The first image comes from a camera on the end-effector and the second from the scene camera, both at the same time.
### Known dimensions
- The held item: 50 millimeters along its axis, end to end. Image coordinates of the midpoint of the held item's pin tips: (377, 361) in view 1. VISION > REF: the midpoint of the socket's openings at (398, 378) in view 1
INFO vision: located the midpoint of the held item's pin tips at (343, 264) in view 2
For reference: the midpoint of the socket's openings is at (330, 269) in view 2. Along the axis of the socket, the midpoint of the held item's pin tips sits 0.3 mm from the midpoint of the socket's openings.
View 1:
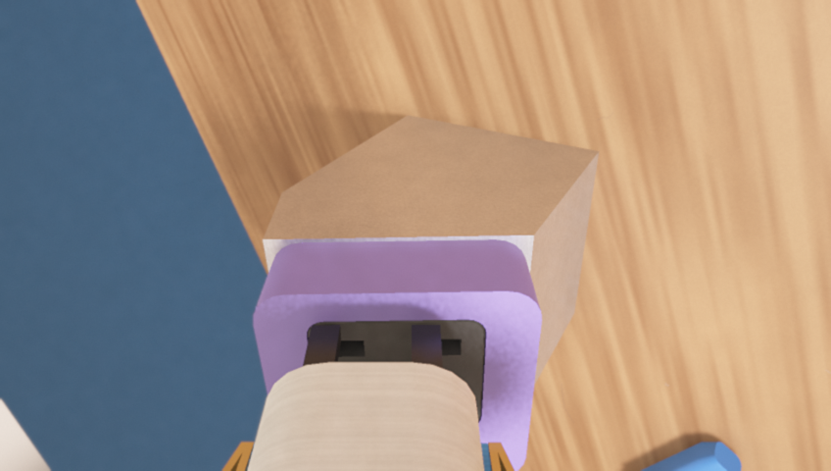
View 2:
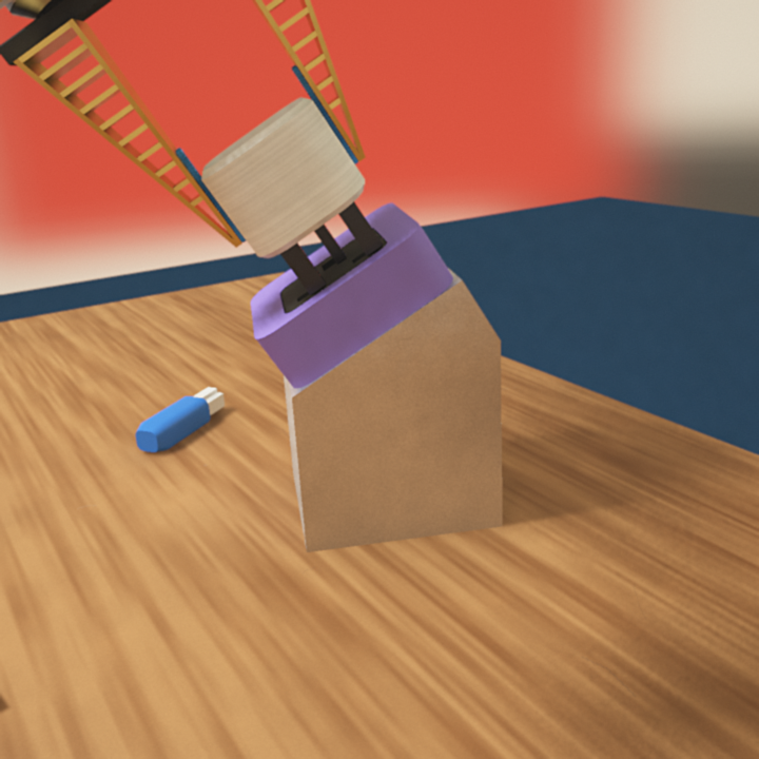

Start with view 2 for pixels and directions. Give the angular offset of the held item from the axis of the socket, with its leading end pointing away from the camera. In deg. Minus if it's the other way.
-1
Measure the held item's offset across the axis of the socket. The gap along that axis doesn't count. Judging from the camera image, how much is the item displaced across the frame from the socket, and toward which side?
4 mm toward the right
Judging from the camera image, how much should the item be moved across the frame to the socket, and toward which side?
4 mm toward the left
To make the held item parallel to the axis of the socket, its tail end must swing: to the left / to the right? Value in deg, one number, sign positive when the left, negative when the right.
0
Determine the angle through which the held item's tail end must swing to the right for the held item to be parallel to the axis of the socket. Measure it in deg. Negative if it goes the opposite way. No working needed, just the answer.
0
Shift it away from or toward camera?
Away
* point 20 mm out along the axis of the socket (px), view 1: (396, 448)
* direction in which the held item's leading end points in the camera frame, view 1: [0.00, -0.53, 0.85]
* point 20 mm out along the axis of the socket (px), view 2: (296, 220)
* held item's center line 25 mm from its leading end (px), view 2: (299, 201)
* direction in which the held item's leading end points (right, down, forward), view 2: [0.55, 0.76, 0.35]
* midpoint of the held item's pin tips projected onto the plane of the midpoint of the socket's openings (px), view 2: (344, 264)
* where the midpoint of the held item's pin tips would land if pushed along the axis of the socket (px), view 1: (377, 361)
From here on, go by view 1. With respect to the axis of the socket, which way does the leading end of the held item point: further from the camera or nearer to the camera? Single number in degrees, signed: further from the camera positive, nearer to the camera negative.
0
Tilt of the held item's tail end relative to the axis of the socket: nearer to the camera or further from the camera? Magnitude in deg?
0°
